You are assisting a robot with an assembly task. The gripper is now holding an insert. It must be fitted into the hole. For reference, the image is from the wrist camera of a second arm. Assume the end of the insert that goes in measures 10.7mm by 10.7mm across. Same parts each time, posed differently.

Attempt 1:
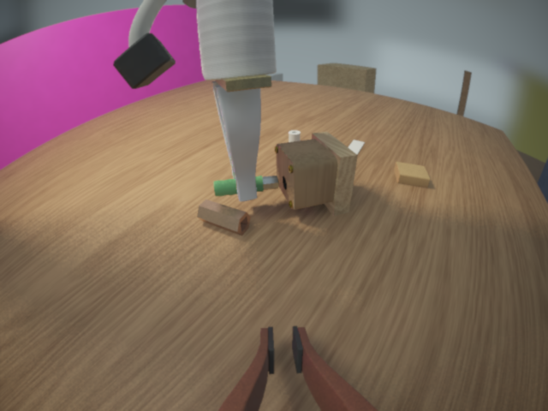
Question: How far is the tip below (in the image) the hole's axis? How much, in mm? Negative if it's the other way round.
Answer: -1.9
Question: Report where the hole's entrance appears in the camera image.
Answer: (284, 182)

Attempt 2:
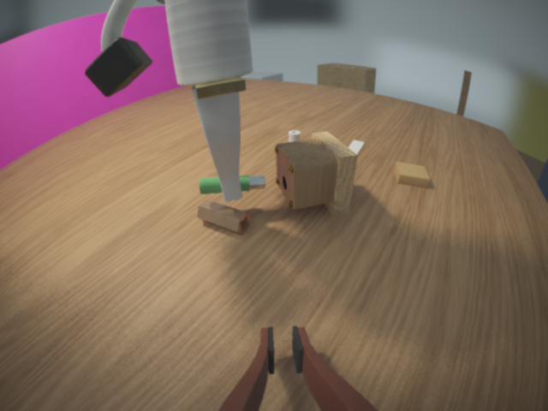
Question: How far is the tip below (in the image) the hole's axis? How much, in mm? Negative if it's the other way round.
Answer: -3.6
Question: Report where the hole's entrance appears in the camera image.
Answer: (284, 182)

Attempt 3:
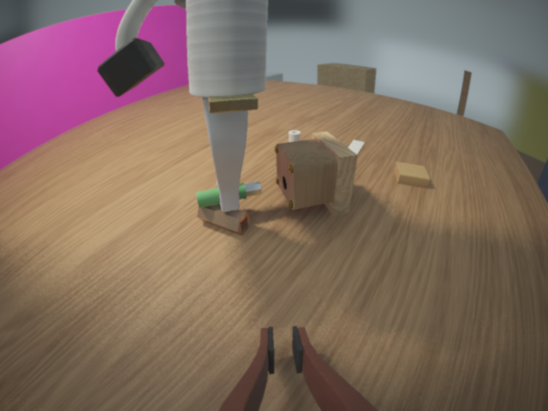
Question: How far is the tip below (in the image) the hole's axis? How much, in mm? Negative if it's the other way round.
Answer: 0.3
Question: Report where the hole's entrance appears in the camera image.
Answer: (284, 182)

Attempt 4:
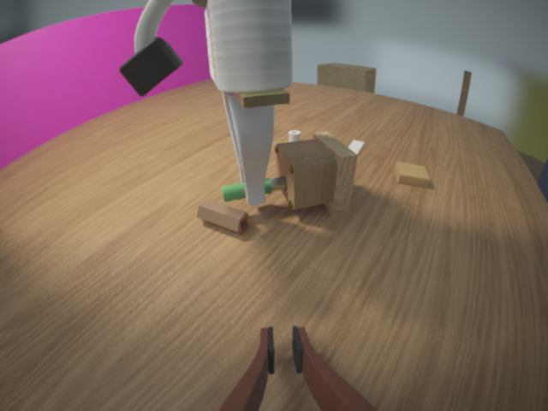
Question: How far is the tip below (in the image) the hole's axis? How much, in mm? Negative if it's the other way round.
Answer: 0.0
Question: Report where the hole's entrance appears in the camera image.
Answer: (284, 182)

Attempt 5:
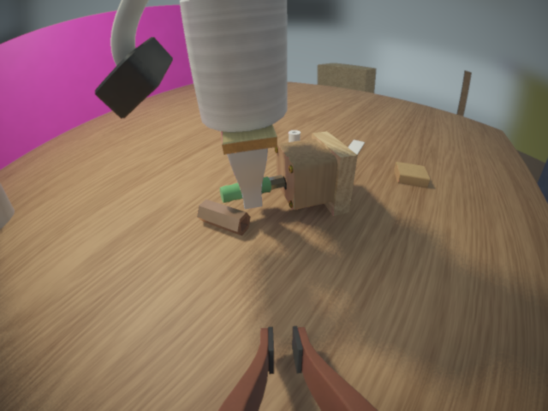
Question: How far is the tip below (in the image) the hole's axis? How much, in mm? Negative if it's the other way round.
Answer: -1.8
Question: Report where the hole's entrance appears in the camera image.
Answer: (284, 182)

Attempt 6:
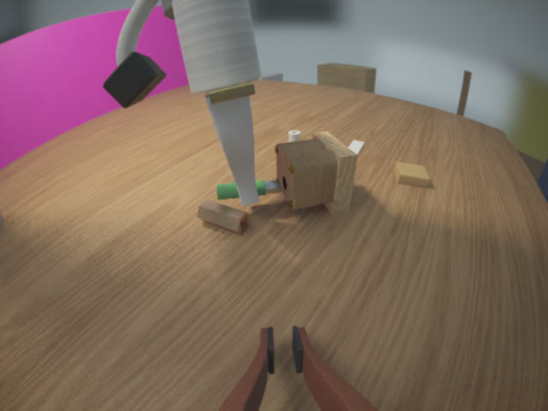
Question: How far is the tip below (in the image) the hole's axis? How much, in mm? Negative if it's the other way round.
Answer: 2.2
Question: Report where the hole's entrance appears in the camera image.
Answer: (284, 182)

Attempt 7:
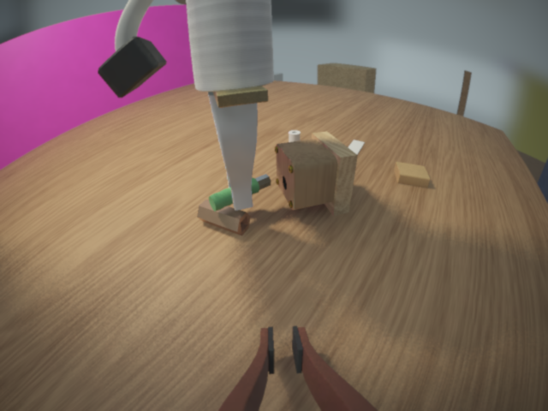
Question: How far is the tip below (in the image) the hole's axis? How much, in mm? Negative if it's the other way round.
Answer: -5.1
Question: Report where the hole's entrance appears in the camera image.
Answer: (284, 182)

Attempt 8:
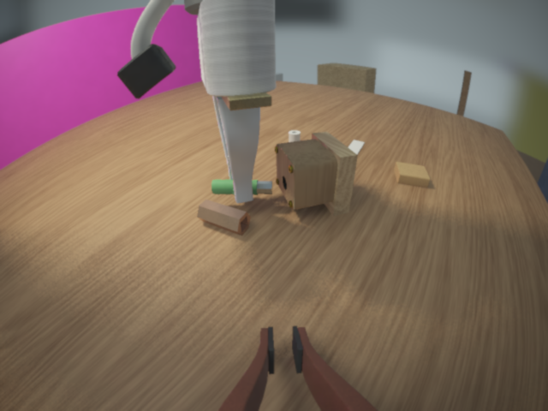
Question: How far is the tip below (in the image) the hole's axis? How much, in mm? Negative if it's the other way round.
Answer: 2.2
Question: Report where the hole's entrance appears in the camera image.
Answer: (284, 182)
